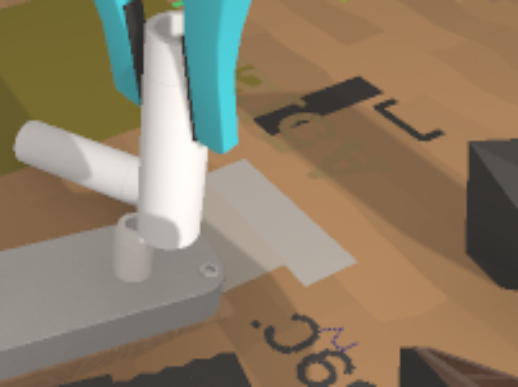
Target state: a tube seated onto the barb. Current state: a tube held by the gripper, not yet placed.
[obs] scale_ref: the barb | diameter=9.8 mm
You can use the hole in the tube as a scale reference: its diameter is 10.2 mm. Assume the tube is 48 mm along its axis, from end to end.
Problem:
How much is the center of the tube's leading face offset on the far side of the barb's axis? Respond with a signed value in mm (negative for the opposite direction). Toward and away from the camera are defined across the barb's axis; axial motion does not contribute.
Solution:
-10.6

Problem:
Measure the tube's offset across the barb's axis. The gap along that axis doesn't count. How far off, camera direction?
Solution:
10.6 mm too close to the camera.

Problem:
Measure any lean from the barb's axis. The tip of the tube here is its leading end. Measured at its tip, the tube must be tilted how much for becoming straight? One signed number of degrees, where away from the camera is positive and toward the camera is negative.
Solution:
-1.9°
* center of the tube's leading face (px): [168, 228]
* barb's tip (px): [135, 223]
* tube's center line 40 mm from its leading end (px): [179, 67]
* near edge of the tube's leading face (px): [166, 250]
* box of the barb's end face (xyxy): [119, 213, 151, 234]
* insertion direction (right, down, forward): [-0.07, 0.82, 0.57]
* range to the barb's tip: 18.6 cm
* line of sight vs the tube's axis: 48.6 deg

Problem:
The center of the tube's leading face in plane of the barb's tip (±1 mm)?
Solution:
no
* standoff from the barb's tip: 8.1 mm
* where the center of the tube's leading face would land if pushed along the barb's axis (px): [164, 257]
